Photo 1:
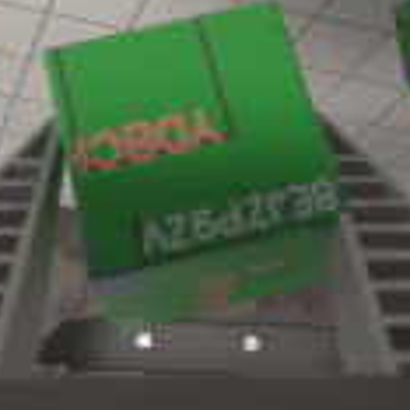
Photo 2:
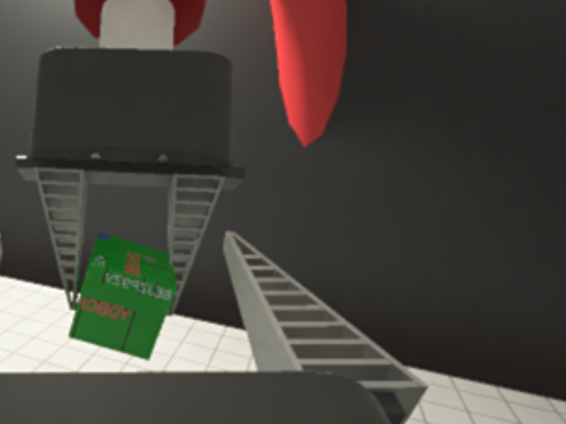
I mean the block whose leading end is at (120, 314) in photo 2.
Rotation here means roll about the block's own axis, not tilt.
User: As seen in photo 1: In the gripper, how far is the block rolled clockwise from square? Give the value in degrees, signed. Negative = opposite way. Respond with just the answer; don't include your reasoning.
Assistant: -14
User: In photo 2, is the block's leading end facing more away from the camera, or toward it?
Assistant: toward
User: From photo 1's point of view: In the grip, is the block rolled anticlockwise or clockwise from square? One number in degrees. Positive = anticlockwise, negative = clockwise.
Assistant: 14
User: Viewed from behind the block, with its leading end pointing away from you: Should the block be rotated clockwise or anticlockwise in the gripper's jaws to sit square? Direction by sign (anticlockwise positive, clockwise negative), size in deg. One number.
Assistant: -14
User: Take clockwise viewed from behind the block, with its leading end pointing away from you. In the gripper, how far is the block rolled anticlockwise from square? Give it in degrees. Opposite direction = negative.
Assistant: 14
